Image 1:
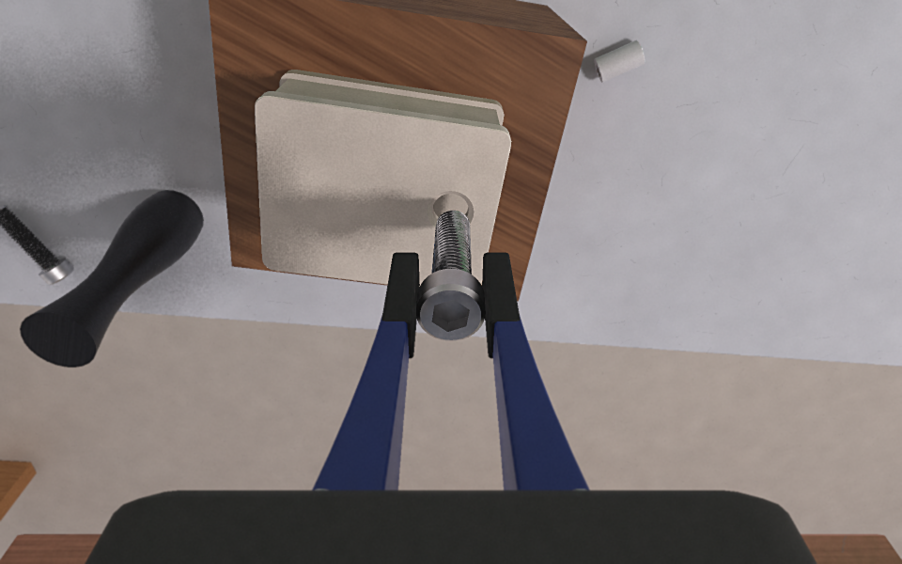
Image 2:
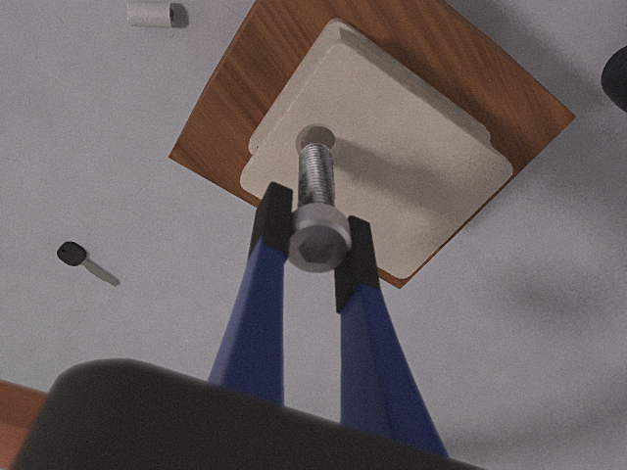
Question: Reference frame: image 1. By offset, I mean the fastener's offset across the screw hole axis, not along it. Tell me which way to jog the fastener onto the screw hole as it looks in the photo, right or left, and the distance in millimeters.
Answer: Left, 0.8 millimeters
